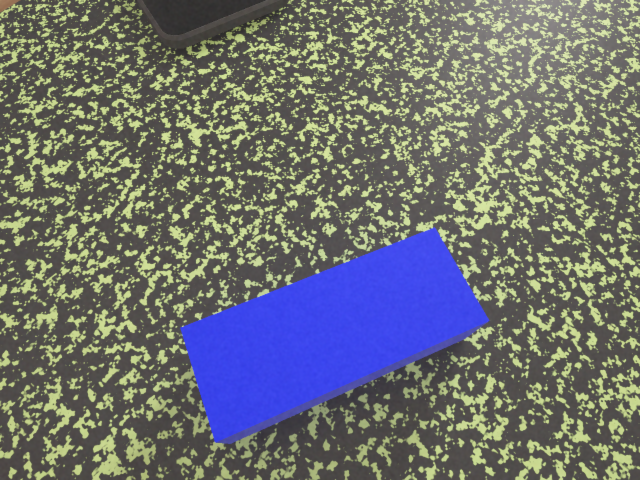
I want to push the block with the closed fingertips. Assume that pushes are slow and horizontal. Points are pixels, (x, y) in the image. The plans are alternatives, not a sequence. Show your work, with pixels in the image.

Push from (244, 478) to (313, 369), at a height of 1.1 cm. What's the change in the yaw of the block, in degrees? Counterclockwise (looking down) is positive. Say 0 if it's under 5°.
Center of mass: (334, 333)
The line of the push goes through the center of mass.
The fingertip meets that side 56° from head-on, so it slides along it, and the force ends up left of the center of mass.
That turns it clockwise.
Answer: -25

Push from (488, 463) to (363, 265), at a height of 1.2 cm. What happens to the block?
Center of mass: (334, 333)
Looking along the push, its line passes 2.3 cm right of the center of mass.
Pushing on the right turns it counterclockwise.
Answer: It slides, and turns counterclockwise by about 40° (seen from above).
